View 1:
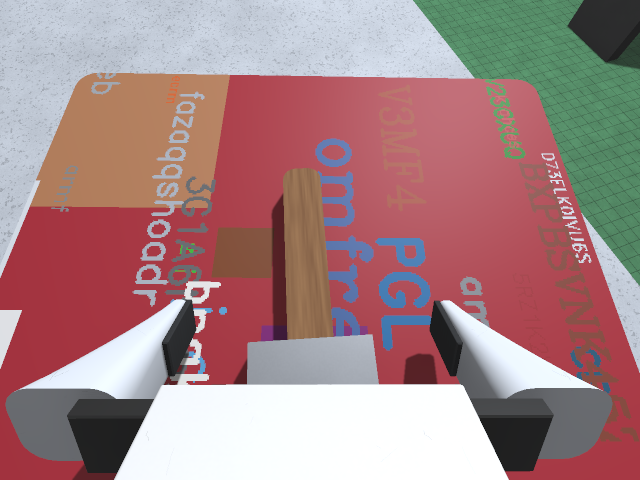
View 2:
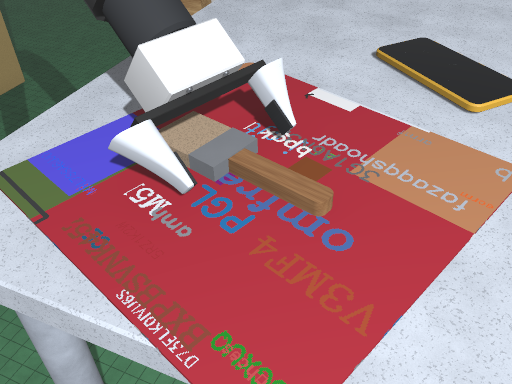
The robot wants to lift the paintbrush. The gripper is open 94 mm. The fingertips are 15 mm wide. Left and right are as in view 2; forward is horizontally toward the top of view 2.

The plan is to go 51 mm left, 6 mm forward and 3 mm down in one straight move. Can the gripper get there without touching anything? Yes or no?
No
